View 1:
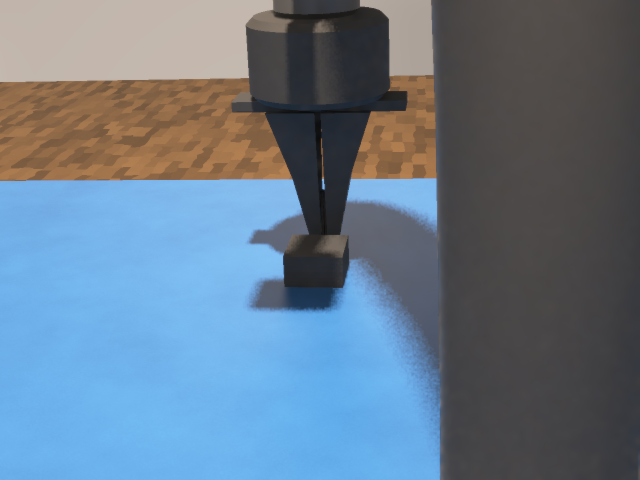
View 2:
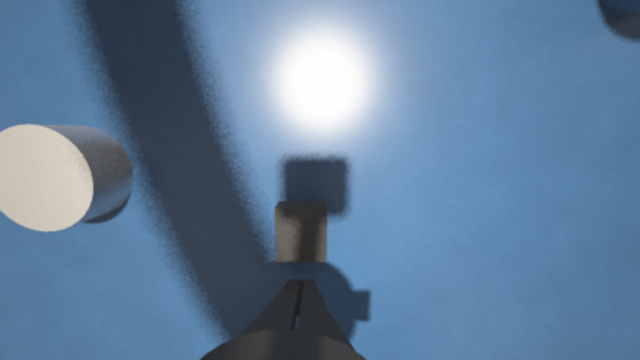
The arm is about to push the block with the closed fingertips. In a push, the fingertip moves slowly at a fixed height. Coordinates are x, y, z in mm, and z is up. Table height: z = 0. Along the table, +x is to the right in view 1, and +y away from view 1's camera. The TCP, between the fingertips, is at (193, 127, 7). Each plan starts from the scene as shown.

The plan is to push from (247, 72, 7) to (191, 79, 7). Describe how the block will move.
It slides, and turns clockwise by about 35° (seen from above).

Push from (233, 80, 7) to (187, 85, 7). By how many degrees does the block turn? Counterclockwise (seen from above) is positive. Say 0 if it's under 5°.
-22

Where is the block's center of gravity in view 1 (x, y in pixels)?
(317, 260)

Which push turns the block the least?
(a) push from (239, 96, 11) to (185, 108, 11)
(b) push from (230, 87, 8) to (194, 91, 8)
(b)
